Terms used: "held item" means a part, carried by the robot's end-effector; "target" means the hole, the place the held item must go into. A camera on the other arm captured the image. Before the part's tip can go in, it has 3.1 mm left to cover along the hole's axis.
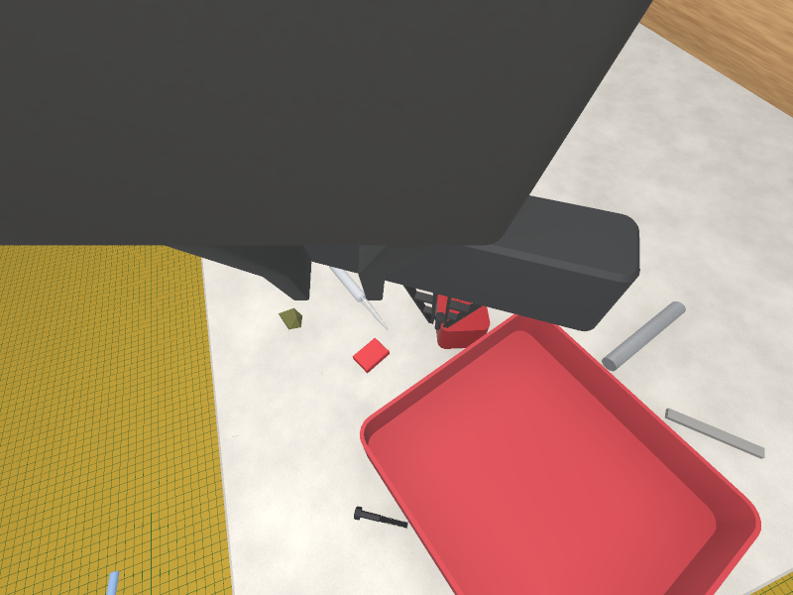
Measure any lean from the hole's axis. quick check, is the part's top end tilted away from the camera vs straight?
no
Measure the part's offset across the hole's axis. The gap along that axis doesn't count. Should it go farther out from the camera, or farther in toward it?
Farther out from the camera, 25.8 mm.
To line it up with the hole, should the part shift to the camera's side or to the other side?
the other side
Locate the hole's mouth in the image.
(457, 302)
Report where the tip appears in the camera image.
(437, 327)
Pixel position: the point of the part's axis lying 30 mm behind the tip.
(440, 318)
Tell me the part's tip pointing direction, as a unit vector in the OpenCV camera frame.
[0.04, 0.26, 0.96]
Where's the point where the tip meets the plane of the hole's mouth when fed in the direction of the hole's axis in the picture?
(437, 329)
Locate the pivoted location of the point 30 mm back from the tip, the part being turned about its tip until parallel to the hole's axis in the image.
(440, 304)
